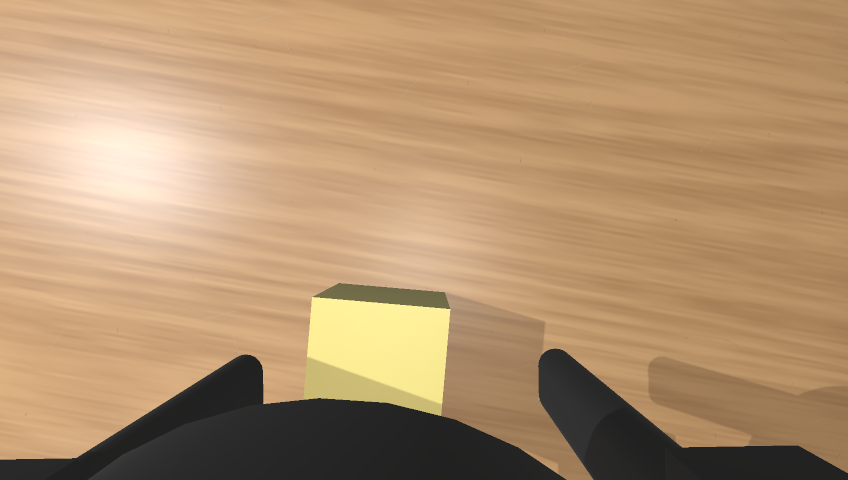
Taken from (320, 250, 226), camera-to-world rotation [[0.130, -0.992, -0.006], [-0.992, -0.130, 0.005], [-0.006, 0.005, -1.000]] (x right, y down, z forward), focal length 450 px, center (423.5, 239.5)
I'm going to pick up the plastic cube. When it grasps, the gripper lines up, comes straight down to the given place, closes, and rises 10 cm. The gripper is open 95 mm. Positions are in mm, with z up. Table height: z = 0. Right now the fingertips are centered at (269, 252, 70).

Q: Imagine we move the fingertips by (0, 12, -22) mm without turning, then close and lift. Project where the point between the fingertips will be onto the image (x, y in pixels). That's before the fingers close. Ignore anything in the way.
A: (374, 360)

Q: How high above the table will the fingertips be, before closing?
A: 48 mm

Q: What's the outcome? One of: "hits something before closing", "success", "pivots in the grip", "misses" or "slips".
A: success

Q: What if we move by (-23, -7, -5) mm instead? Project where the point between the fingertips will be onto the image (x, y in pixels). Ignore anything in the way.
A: (414, 442)

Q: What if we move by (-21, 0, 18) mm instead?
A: (388, 468)

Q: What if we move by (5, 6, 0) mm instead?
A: (387, 364)

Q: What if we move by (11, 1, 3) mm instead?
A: (401, 352)

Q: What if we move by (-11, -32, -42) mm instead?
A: (475, 386)

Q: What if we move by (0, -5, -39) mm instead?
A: (416, 354)

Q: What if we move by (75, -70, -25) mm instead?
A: (599, 199)

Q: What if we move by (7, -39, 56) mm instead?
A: (564, 454)
